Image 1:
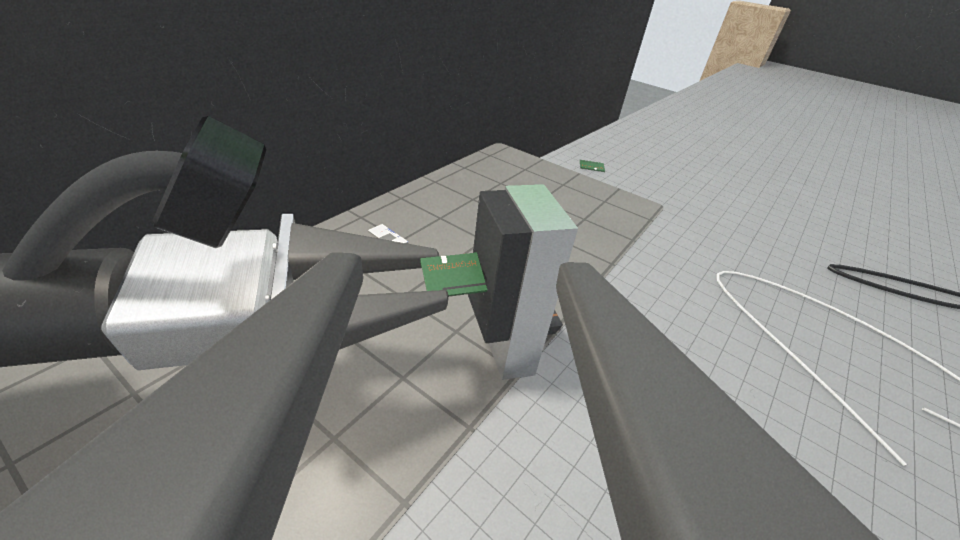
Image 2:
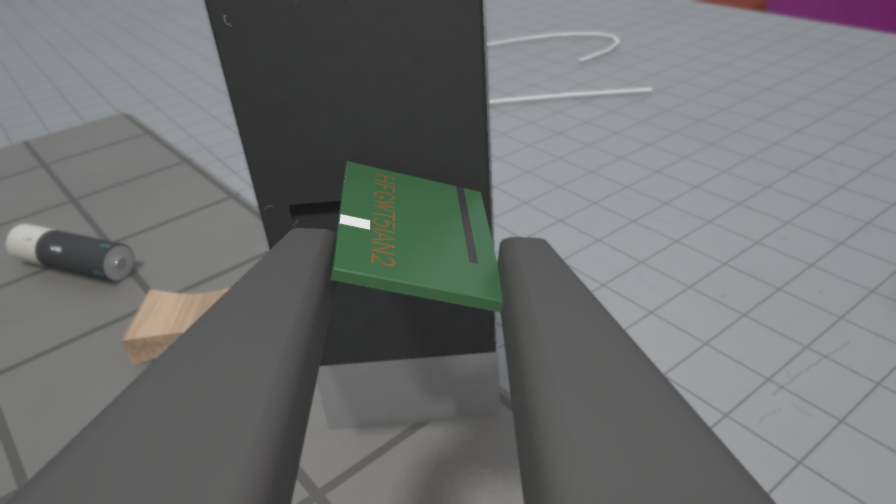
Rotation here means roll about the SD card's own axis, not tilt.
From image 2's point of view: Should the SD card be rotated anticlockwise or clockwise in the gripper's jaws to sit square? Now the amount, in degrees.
Anticlockwise, 13.2°

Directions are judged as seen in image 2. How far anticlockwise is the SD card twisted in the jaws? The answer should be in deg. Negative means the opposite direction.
-13.2

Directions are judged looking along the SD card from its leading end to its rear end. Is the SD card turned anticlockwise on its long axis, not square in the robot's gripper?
Yes
